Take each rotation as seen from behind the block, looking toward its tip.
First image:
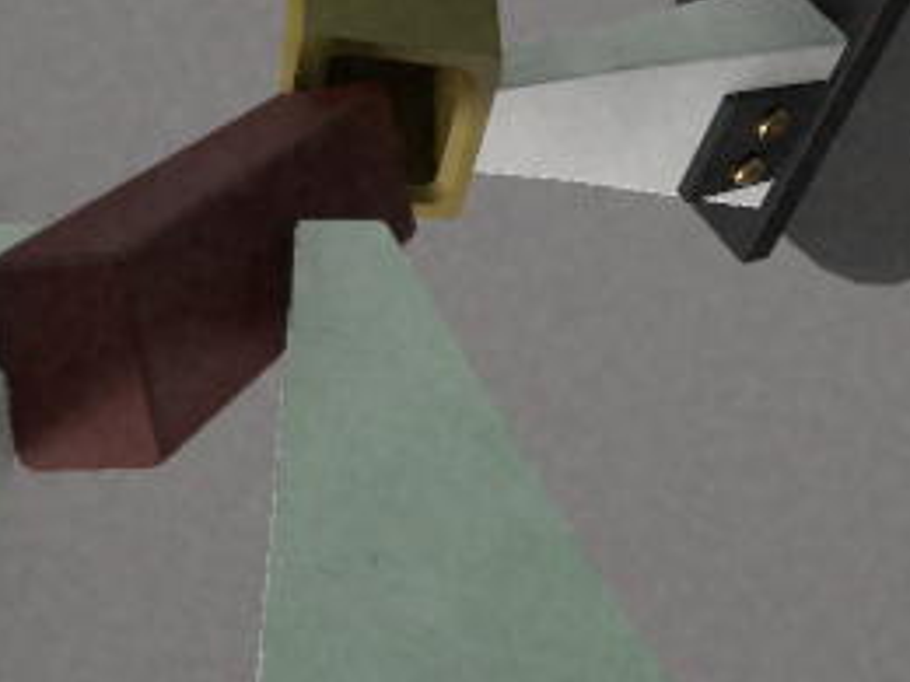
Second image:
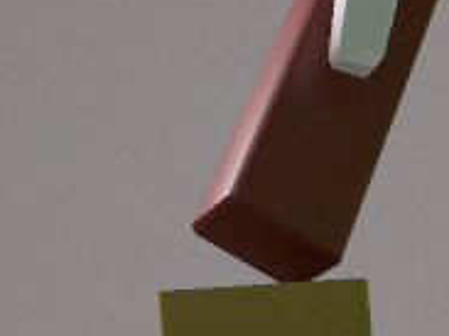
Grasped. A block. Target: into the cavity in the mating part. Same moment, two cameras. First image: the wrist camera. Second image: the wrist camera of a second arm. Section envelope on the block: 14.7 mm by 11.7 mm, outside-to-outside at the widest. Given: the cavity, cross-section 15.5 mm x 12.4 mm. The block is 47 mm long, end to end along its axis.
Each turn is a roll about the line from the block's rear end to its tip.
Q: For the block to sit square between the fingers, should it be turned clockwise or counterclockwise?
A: Clockwise

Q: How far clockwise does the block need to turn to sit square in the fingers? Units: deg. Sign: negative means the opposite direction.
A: 11

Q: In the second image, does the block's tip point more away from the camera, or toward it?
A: Toward
